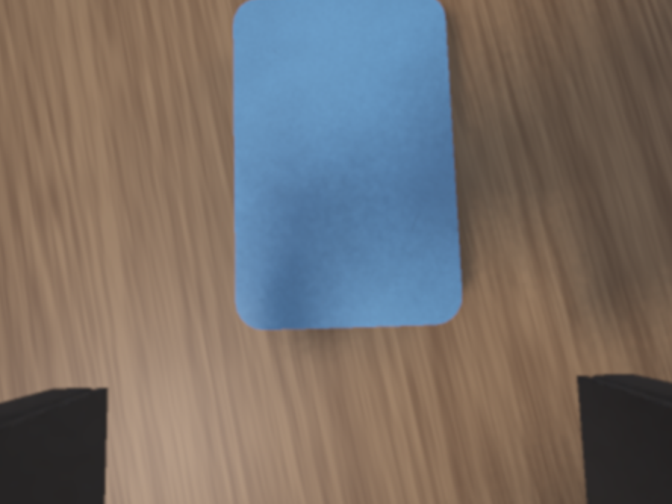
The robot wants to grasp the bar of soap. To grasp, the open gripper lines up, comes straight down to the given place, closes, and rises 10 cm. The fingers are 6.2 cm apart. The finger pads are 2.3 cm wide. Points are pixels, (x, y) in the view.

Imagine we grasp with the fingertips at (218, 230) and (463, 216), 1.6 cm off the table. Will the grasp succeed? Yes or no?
Yes
